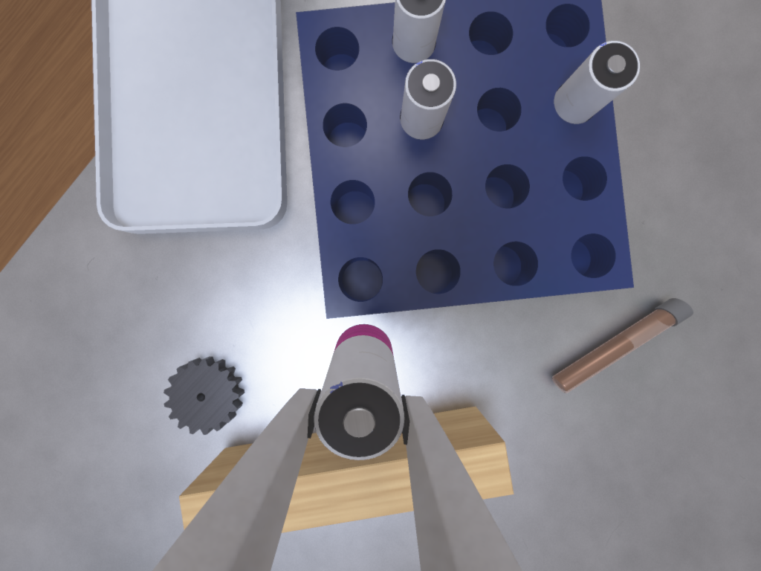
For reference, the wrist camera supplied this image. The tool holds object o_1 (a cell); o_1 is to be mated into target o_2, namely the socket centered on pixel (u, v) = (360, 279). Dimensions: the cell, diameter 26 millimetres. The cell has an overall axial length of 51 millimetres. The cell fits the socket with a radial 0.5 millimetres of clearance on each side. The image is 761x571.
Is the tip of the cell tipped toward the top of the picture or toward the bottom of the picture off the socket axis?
up

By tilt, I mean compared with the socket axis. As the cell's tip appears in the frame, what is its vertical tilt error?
Tip tilted up

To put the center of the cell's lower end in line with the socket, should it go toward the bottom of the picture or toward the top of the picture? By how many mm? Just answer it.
34 mm up

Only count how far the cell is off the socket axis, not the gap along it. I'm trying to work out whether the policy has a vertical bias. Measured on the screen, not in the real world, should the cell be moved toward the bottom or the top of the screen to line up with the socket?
Top

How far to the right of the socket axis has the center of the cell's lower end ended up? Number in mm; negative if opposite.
4

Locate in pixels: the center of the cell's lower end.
(363, 351)

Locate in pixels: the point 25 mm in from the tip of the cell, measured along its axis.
(362, 378)

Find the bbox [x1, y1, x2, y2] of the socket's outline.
[338, 257, 382, 301]

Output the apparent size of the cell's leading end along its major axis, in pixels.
57

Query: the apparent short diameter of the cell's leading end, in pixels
54

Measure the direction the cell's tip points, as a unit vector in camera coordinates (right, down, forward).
[-0.02, -0.17, 0.99]

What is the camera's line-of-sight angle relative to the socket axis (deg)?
4

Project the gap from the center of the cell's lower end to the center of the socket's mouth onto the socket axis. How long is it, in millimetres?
Hard to tell when looking along the axis: roughly 35 to 54 mm. A look from the side would help.

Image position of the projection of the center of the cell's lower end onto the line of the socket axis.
(354, 276)

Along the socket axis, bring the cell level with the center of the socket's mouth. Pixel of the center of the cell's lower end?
(367, 335)
